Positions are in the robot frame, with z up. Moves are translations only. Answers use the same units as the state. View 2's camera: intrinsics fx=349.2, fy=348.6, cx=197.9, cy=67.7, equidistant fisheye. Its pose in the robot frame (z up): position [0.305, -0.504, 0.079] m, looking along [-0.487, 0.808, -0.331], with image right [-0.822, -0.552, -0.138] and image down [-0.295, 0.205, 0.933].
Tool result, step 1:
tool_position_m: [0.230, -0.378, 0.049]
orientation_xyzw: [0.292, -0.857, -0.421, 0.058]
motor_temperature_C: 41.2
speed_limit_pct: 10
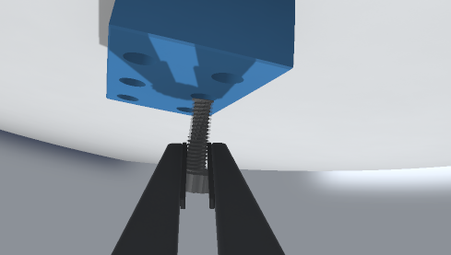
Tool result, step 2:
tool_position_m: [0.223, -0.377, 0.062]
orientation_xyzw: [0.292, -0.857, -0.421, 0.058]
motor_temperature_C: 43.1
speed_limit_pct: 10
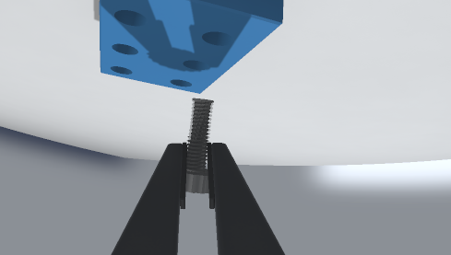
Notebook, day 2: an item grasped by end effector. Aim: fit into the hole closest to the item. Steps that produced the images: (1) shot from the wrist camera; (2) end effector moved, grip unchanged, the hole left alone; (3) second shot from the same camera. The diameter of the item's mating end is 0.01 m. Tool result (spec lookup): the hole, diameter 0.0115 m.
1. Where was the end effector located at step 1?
[0.230, -0.378, 0.049]
